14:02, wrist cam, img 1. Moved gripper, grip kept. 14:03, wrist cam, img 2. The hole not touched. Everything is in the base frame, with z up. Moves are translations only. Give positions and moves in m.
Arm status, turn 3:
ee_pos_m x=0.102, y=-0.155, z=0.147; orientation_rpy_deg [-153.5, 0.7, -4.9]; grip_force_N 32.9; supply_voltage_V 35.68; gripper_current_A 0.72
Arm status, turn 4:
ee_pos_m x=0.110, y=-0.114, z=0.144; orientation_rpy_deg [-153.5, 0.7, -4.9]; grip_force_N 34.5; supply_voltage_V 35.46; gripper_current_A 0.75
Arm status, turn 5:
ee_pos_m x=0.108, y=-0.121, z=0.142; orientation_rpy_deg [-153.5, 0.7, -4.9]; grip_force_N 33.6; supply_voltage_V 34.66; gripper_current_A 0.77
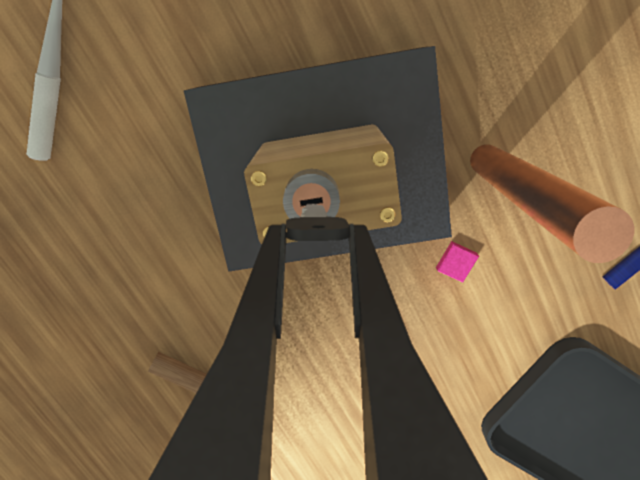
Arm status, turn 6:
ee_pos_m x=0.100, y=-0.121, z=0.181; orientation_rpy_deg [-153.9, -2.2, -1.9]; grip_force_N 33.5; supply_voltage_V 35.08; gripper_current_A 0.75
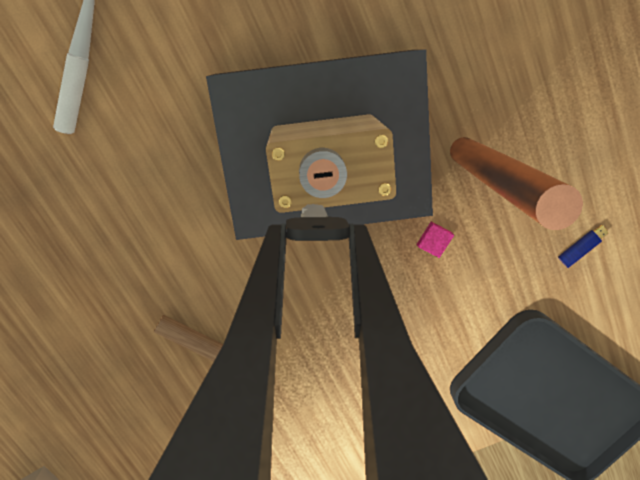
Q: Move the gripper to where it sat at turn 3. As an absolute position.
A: x=0.102, y=-0.155, z=0.147
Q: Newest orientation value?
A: [-153.9, -2.2, -1.9]
